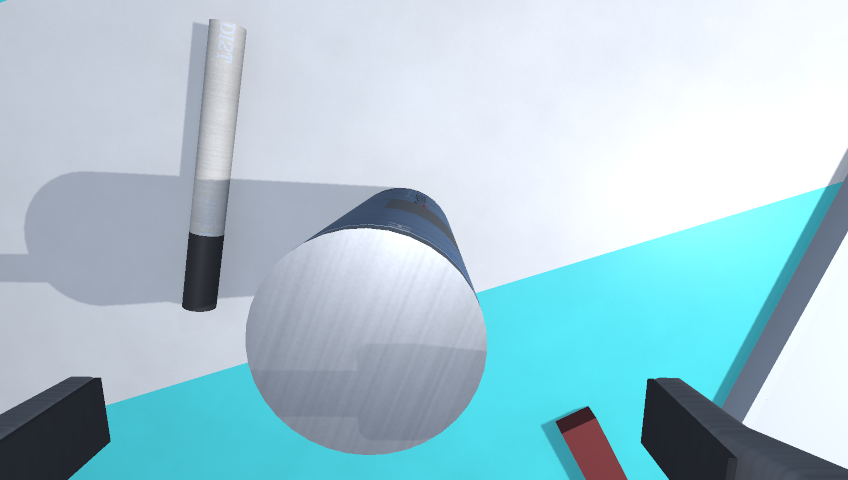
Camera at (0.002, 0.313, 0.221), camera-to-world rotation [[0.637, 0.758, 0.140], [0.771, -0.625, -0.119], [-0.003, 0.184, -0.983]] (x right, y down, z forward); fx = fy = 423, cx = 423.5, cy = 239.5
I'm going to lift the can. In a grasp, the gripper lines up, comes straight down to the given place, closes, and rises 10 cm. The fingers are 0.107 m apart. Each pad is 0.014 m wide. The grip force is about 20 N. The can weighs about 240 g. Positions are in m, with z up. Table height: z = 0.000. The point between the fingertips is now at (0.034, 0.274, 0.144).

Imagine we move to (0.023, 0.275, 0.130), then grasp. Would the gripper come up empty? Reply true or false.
false

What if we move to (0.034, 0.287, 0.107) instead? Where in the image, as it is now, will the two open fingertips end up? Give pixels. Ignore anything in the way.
(234, 308) and (615, 308)

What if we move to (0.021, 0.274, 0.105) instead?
(173, 299) and (548, 299)

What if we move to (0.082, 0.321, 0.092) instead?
(437, 337) and (768, 337)

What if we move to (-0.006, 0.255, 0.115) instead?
(27, 278) and (438, 278)

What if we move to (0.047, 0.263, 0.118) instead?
(188, 410) and (588, 411)
